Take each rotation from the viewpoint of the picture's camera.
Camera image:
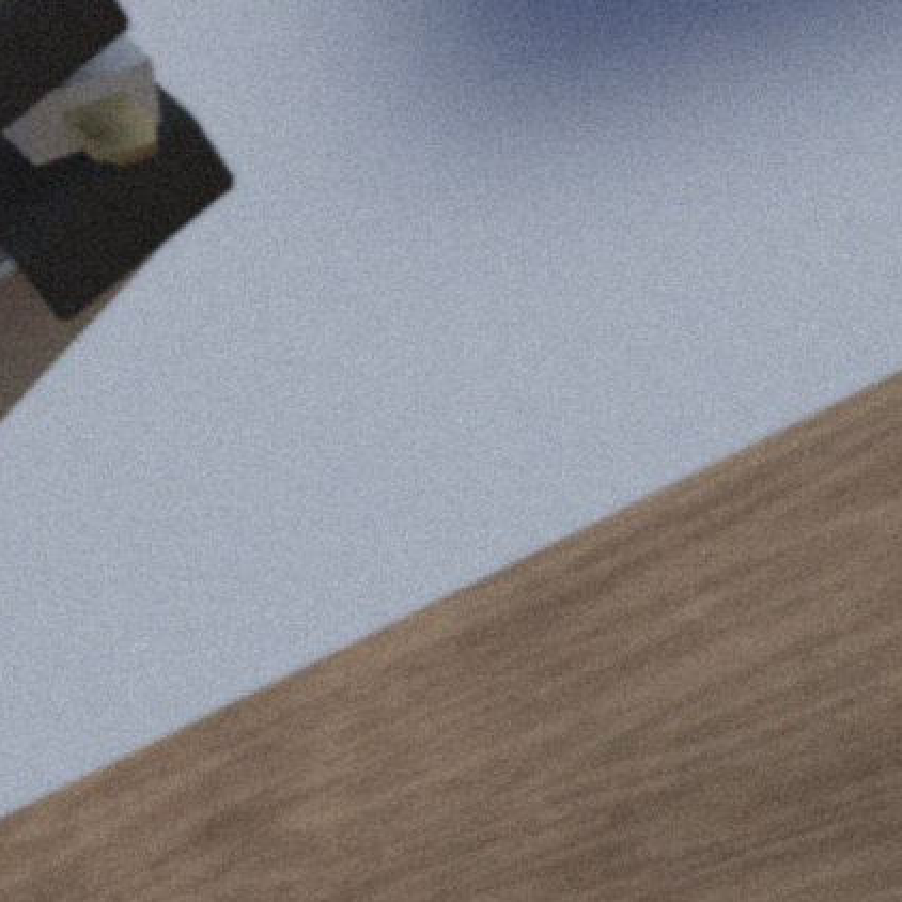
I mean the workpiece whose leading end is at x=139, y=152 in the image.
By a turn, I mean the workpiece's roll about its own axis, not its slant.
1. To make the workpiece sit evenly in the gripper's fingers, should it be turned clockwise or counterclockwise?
counterclockwise

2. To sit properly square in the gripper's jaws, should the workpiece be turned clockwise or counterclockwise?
counterclockwise
